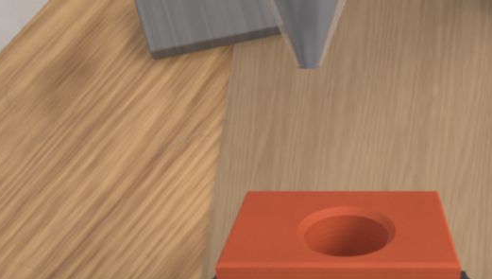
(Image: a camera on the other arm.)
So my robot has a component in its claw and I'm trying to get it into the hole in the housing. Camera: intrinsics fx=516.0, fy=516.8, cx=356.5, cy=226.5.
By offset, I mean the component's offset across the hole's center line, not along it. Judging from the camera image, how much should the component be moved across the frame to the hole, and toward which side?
9 mm toward the right
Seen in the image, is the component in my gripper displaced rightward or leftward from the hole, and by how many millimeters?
Leftward, 9 mm
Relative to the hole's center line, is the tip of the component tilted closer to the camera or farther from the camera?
Closer
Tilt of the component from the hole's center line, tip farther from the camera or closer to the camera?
Closer
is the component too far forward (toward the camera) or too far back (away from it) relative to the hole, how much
too far back, 1 mm
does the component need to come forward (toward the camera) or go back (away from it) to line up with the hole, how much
forward, 1 mm
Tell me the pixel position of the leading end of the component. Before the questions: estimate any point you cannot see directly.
[309, 66]
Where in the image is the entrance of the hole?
[346, 229]
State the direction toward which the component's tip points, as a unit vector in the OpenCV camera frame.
[-0.01, 0.88, 0.47]
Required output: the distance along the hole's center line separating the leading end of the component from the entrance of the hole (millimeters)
47 mm
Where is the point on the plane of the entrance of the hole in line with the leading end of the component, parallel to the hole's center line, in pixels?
[316, 228]
